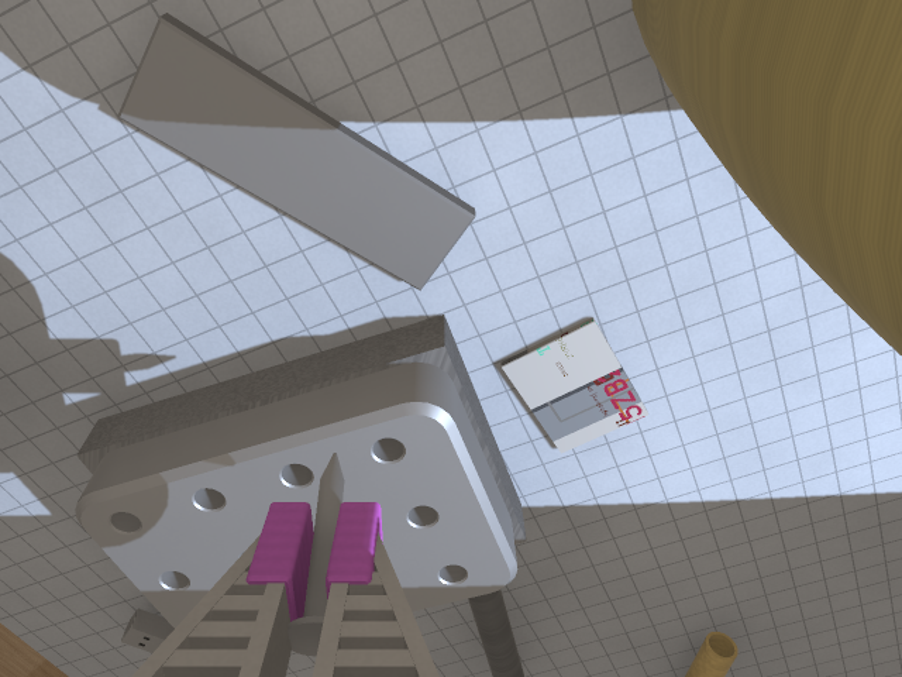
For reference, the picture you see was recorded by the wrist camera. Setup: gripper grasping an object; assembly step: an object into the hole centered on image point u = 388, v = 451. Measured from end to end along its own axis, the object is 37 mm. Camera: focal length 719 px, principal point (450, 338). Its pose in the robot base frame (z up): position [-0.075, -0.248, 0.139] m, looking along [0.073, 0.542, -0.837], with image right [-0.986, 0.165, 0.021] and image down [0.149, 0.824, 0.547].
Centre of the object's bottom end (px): (335, 453)
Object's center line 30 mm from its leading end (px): (320, 597)
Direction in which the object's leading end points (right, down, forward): [-0.05, -0.62, 0.78]
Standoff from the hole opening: 8.2 mm
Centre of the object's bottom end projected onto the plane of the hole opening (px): (339, 425)
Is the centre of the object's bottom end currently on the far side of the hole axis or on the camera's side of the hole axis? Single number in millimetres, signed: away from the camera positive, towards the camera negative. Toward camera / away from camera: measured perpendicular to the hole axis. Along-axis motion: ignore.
-5.4
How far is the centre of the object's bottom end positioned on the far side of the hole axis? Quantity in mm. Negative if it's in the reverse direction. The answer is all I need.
-5.4
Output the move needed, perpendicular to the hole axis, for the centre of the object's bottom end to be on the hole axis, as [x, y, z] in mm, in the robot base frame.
[-8.0, 8.4, 0.0]
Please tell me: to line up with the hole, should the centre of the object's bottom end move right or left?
Right
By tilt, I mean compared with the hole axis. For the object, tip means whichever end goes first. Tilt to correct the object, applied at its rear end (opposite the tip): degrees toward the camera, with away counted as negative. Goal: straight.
5.0°
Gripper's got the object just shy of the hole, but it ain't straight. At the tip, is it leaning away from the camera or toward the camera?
Toward
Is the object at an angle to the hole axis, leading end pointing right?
No
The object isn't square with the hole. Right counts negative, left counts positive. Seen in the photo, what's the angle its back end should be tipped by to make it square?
2.4°
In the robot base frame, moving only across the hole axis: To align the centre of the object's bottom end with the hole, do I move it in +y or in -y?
+y
